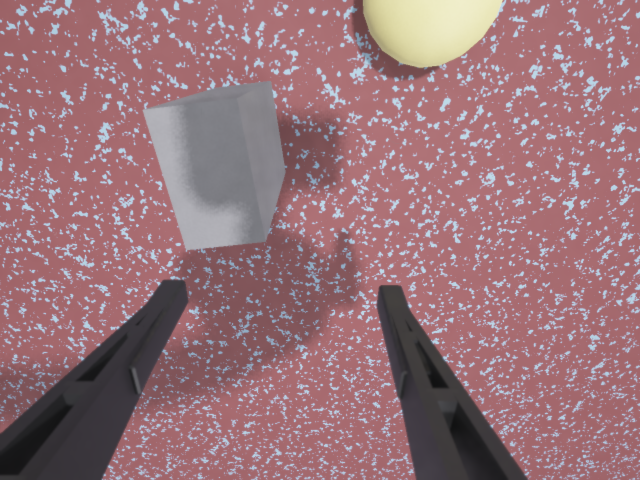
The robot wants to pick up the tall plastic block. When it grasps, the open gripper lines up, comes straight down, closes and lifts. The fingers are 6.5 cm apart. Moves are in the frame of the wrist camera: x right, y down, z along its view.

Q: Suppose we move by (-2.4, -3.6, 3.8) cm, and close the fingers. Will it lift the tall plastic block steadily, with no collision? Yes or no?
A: Yes

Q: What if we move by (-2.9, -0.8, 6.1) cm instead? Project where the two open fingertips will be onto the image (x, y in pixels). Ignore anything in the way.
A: (173, 258) and (301, 261)

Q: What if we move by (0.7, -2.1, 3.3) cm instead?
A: (230, 231) and (380, 235)

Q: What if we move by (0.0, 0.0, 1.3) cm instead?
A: (200, 286) and (372, 290)

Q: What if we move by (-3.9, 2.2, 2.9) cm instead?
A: (120, 333) and (275, 337)
